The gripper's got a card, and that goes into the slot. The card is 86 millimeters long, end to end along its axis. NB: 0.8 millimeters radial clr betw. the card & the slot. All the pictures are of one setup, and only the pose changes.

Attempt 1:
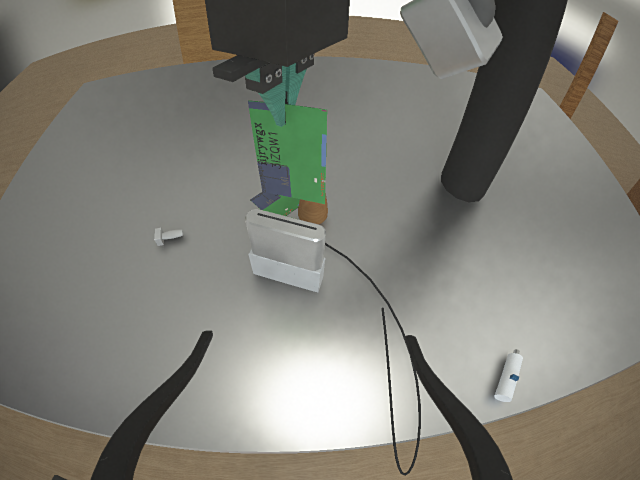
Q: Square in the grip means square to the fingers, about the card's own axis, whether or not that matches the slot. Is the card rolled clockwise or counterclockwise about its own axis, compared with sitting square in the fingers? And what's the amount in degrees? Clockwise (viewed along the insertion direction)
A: counterclockwise, 18 degrees
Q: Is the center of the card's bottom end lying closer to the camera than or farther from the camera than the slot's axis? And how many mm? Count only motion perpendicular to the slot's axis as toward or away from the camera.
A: farther, 1.5 mm
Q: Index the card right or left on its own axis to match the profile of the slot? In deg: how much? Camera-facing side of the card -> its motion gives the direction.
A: 0 degrees
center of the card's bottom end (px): (292, 197)
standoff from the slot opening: 29.0 mm

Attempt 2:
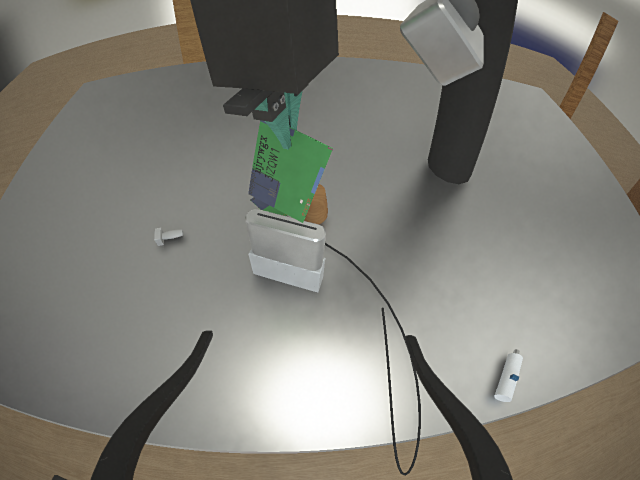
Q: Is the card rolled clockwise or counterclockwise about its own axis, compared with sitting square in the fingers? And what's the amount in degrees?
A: clockwise, 1 degree
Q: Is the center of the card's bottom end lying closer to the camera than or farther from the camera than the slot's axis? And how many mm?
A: farther, 3.9 mm
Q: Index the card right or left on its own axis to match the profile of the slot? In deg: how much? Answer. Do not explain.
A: right, 8 degrees
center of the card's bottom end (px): (275, 208)
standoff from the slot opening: 14.1 mm

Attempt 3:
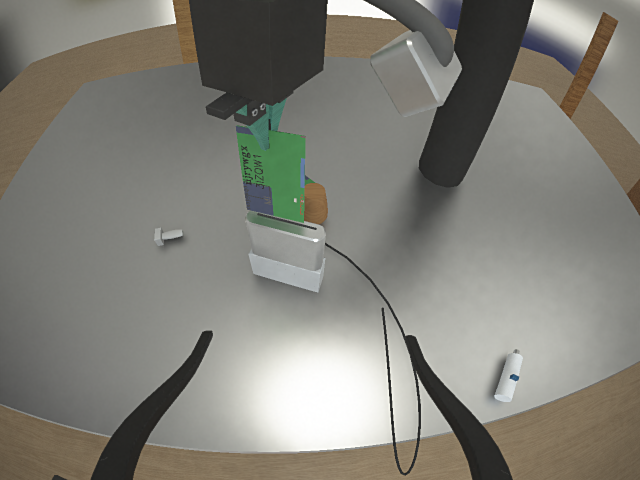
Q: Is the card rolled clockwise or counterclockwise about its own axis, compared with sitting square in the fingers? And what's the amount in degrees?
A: counterclockwise, 14 degrees
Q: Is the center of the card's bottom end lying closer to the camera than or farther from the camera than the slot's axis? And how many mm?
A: farther, 4.8 mm
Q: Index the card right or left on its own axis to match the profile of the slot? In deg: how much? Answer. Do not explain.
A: 0 degrees
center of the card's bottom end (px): (274, 215)
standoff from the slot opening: 2.7 mm

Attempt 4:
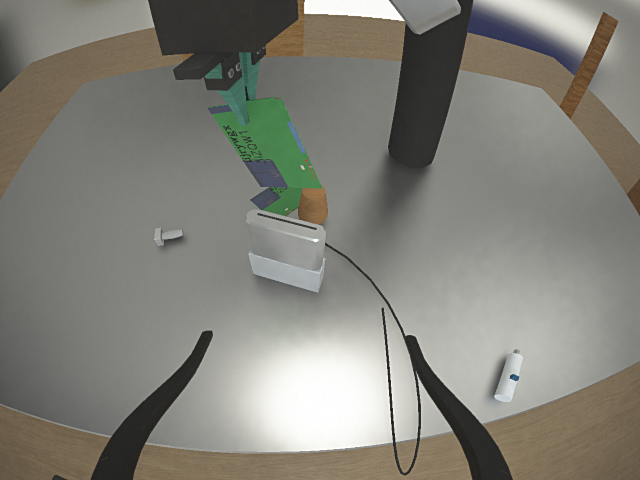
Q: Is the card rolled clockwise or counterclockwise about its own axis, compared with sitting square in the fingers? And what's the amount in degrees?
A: clockwise, 1 degree
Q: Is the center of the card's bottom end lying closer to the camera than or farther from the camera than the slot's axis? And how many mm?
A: closer, 0.4 mm
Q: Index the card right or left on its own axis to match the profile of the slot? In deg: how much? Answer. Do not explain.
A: 0 degrees
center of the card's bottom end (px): (290, 187)
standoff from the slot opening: 42.9 mm

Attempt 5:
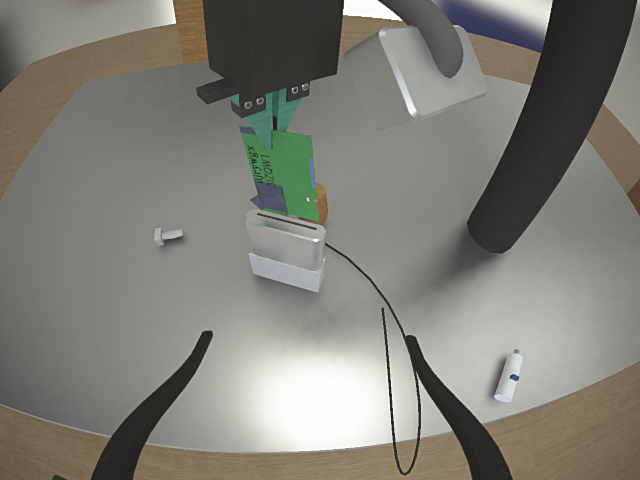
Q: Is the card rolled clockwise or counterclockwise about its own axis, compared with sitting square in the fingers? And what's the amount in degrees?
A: counterclockwise, 30 degrees
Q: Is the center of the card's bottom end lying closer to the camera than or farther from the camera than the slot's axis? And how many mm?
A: closer, 1.3 mm
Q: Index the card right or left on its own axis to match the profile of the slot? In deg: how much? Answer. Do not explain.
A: right, 5 degrees
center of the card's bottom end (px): (289, 213)
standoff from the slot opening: 11.7 mm

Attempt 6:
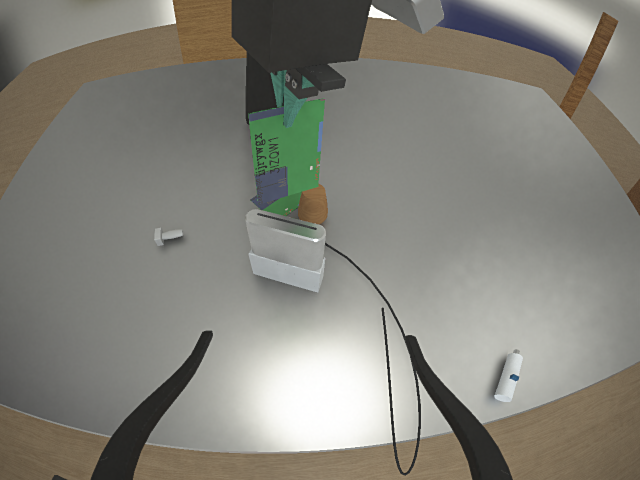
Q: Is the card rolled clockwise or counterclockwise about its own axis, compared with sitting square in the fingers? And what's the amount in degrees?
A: clockwise, 6 degrees
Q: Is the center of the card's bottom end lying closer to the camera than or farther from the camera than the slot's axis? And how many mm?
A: farther, 8.0 mm
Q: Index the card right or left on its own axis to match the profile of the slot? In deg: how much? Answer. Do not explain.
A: left, 41 degrees
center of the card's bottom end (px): (288, 195)
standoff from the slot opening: 24.7 mm

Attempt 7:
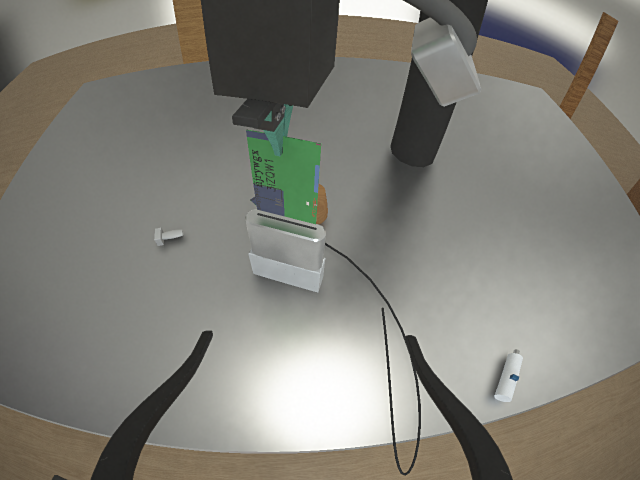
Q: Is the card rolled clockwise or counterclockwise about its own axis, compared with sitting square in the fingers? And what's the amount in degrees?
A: 0 degrees
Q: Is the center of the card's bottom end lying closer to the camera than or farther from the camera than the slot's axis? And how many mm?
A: 0.0 mm
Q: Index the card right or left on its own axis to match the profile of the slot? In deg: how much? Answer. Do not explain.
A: 0 degrees
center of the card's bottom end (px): (285, 216)
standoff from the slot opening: 6.5 mm

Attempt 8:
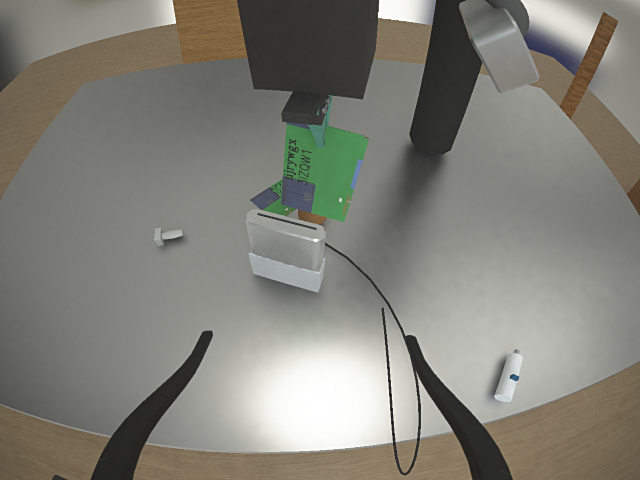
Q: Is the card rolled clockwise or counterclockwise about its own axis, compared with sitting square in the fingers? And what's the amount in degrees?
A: clockwise, 2 degrees
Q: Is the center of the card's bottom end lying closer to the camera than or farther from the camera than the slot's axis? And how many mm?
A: closer, 7.6 mm
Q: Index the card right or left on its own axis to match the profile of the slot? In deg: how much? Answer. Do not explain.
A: left, 1 degree
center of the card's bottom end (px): (312, 213)
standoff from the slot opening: 20.2 mm
